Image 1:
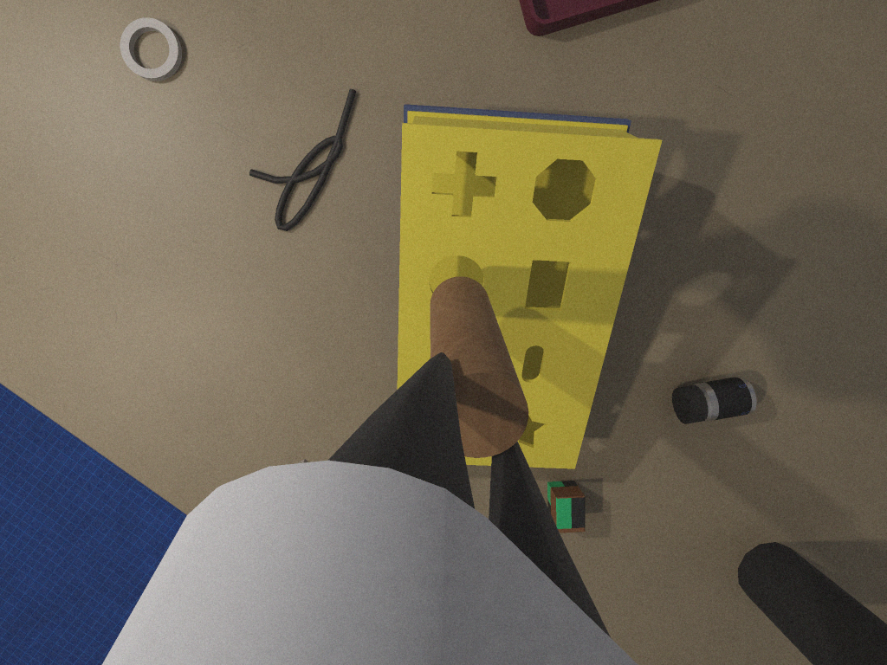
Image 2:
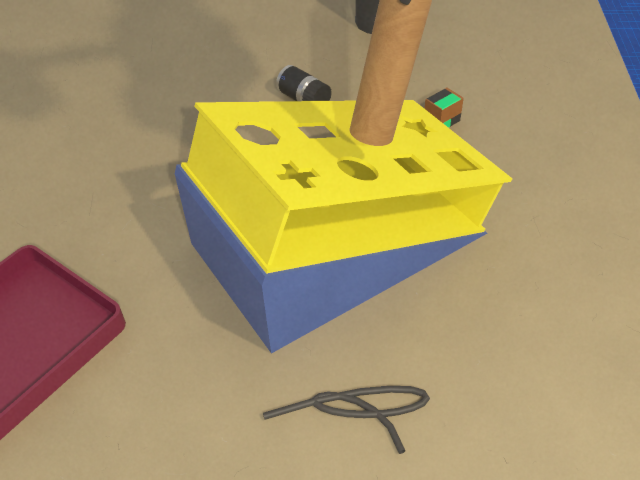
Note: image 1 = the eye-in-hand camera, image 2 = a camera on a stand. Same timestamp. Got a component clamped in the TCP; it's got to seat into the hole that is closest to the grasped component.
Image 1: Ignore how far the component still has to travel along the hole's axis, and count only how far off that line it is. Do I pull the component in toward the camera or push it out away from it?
Pull it in toward the camera, 1.0 mm.
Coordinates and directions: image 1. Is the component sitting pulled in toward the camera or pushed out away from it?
Pushed out away from the camera, 1.0 mm.
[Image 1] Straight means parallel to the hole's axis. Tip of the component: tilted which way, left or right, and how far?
2° to the left
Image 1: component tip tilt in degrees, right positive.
-2
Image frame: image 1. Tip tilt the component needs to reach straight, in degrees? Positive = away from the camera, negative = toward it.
-8°
